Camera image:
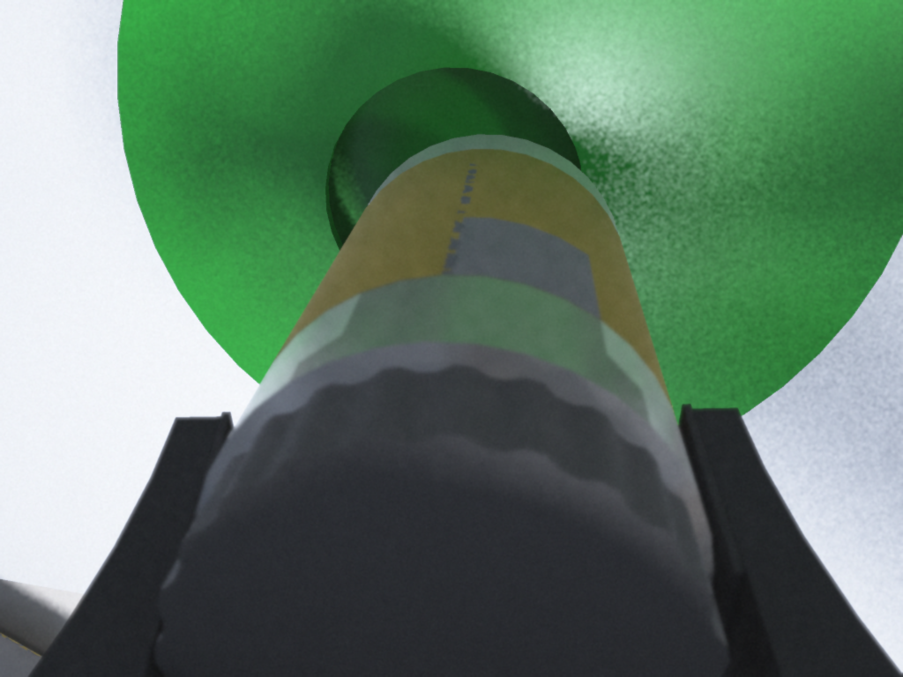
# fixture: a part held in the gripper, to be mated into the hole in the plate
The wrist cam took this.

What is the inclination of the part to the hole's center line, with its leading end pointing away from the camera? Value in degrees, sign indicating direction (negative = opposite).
+1
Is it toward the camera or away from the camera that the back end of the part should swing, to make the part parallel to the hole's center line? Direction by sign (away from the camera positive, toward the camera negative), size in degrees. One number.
+1
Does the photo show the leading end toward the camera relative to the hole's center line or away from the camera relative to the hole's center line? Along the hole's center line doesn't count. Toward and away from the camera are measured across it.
Away
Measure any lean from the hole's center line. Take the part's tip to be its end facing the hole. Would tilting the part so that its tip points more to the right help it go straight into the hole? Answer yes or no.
no
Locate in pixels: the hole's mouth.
[454, 201]
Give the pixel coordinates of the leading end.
[487, 264]
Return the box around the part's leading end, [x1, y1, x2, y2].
[367, 143, 610, 373]
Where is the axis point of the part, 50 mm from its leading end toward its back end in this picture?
[473, 378]
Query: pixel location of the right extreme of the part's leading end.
[609, 271]
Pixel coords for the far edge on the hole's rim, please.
[450, 320]
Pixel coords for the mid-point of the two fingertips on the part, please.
[457, 456]
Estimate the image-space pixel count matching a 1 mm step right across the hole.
5.0
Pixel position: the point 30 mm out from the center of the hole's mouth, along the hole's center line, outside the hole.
[449, 249]
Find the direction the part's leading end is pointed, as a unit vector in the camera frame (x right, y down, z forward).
[0.08, -0.40, 0.91]
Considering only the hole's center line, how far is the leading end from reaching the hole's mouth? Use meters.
0.0119 m
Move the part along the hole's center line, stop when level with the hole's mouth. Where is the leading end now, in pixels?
[487, 245]
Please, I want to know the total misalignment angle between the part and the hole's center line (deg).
3°
